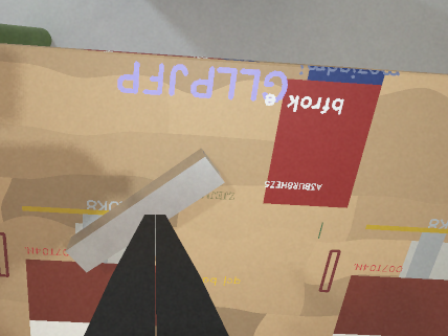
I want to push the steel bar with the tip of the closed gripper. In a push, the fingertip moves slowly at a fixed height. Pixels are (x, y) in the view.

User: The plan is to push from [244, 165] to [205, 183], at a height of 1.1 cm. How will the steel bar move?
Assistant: It slides along with almost no turn.
